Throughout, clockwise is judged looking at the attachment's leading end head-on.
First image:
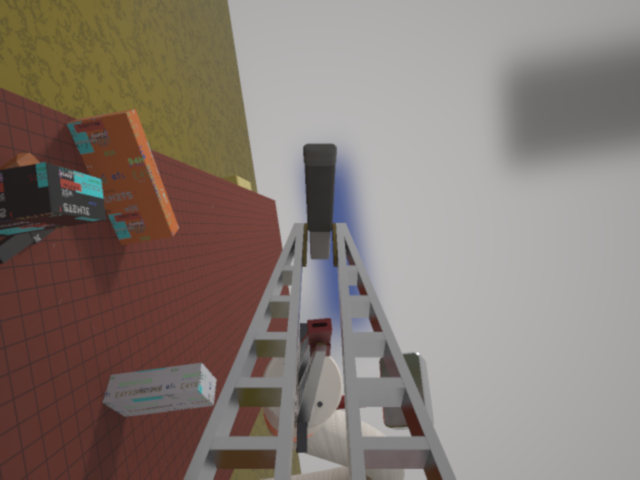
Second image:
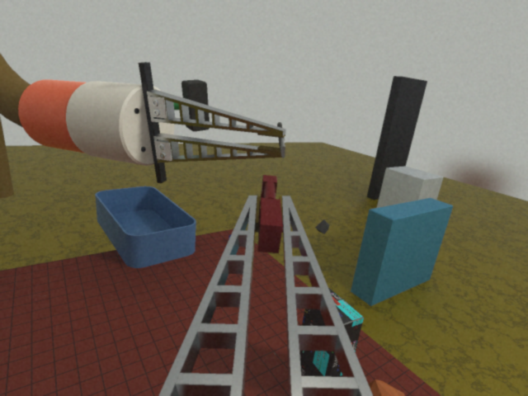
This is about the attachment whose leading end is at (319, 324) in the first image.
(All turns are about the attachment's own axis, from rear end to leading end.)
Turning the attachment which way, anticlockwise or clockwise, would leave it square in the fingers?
Clockwise
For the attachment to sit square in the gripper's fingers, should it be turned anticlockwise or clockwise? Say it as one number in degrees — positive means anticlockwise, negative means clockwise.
-5
